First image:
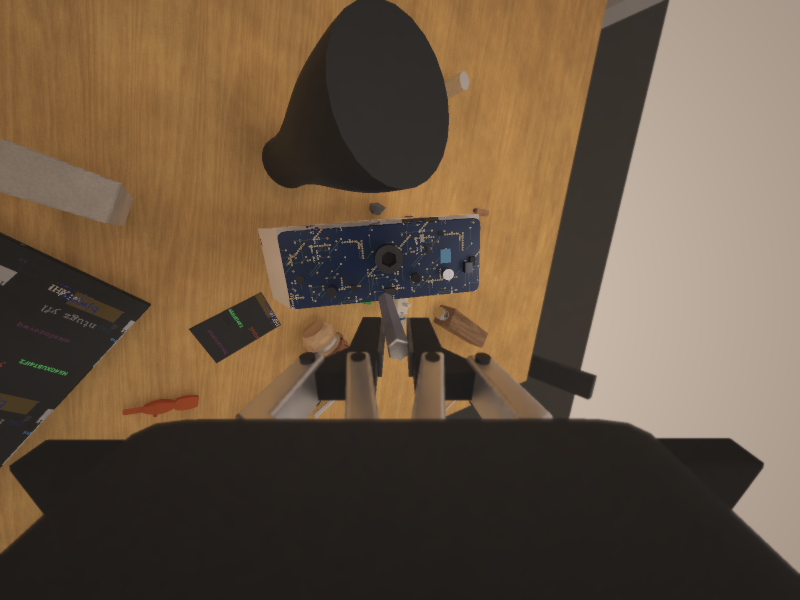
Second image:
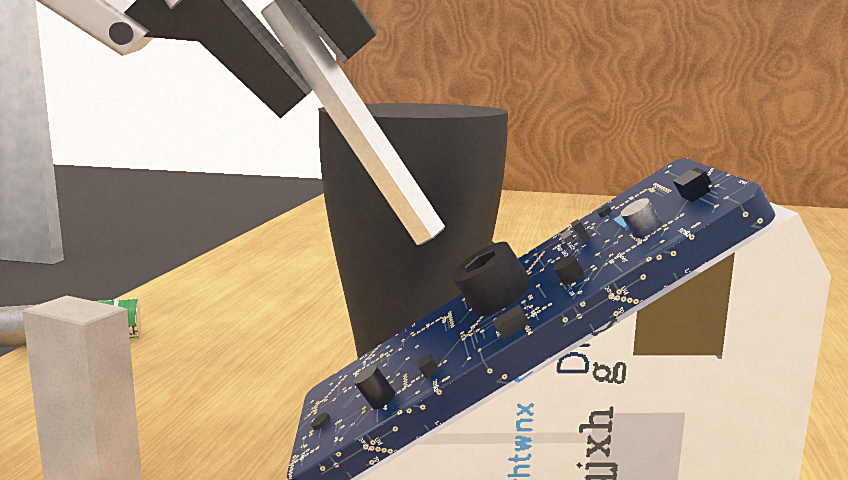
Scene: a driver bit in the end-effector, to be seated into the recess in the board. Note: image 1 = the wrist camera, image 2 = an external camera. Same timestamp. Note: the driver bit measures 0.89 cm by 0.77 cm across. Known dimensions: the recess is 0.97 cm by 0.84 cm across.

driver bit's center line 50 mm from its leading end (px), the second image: [307, 51]

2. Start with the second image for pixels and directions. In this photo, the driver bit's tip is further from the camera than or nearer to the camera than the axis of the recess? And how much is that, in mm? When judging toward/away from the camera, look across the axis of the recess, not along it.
nearer, 19.8 mm
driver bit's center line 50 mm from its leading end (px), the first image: [395, 336]
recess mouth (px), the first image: [389, 259]
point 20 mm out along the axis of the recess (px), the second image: [439, 199]
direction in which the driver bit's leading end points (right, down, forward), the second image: [0.54, 0.81, 0.23]
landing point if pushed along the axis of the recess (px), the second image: [470, 295]

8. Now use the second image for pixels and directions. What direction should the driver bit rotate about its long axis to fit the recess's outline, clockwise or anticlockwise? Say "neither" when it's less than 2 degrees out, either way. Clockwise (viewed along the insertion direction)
clockwise
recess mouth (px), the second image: [479, 261]

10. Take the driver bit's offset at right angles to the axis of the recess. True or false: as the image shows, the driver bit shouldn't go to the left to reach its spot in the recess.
True

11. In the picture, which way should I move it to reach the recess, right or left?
right
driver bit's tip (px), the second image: [430, 235]
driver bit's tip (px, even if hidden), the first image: [385, 299]
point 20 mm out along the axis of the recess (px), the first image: [392, 265]
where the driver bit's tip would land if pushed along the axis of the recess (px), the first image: [383, 291]
